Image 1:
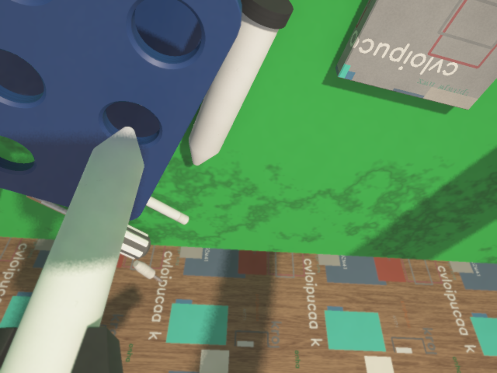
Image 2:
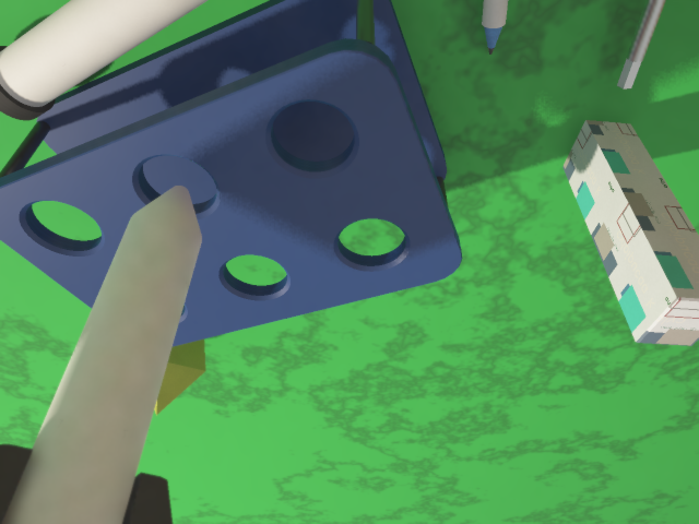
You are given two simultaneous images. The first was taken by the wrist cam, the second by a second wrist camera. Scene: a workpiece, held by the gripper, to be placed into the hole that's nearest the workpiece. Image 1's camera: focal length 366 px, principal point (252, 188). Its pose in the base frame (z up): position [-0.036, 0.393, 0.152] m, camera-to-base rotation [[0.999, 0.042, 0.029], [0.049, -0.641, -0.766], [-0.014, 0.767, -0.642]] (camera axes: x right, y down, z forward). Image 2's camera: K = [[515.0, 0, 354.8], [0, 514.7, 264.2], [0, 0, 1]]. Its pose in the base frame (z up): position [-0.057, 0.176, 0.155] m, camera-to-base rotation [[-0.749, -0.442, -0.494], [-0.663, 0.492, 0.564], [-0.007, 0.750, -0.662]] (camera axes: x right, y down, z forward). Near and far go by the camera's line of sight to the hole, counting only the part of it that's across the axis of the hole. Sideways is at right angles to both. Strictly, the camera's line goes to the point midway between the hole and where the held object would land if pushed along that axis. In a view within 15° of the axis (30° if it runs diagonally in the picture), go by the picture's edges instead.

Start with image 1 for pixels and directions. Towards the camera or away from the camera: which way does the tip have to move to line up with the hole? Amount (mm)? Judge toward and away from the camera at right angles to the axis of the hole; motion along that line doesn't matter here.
2 mm towards

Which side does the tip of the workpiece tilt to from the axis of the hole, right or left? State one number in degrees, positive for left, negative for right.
0.0

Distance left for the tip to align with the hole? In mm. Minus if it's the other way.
0

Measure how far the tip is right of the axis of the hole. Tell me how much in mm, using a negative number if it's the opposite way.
0
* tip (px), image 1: (128, 131)
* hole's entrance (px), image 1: (130, 126)
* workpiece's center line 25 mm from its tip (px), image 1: (113, 175)
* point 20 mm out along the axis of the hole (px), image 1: (119, 161)
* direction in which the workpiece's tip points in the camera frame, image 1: [0.01, -0.77, 0.64]
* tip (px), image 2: (180, 191)
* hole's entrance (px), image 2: (177, 189)
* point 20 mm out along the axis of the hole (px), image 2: (160, 236)
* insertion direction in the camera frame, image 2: [0.01, -0.75, 0.66]
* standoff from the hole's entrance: 1 mm
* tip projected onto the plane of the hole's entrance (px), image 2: (181, 188)
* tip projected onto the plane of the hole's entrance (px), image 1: (129, 128)
